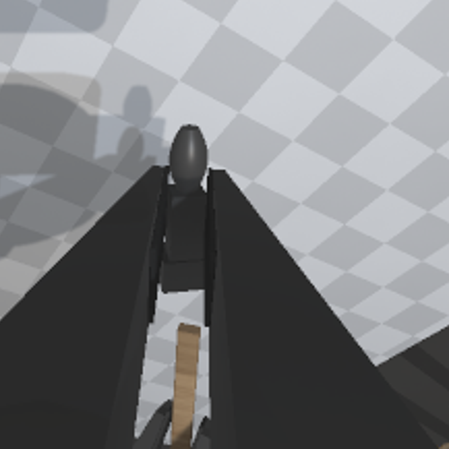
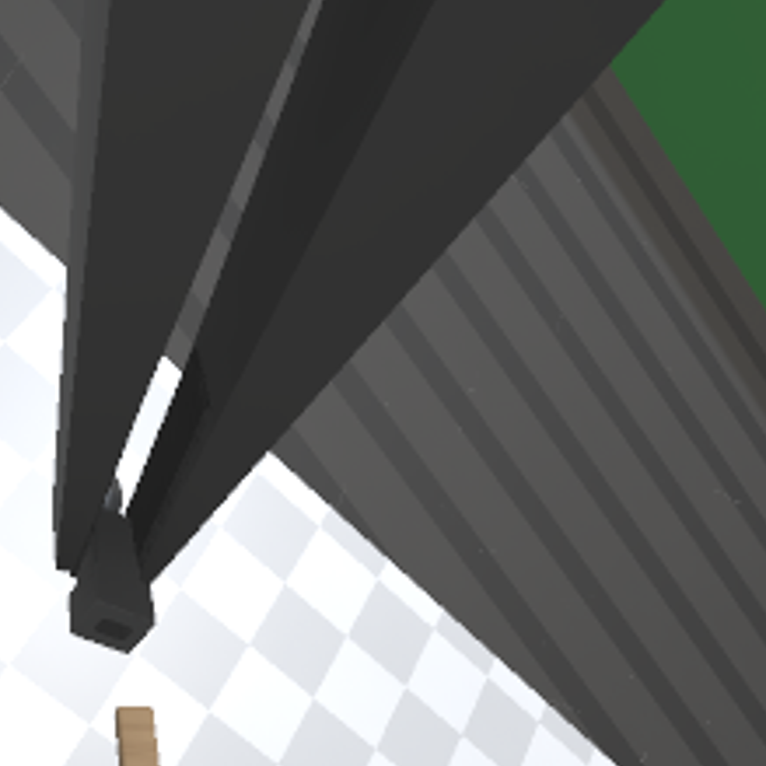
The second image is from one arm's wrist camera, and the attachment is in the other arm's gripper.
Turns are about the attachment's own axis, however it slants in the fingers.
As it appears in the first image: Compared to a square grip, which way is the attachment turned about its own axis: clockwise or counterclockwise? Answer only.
counterclockwise
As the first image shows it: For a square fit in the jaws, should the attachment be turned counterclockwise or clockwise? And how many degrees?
clockwise, 13°
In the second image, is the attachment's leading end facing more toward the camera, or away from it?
toward
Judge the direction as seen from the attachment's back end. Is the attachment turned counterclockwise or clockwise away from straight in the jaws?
counterclockwise
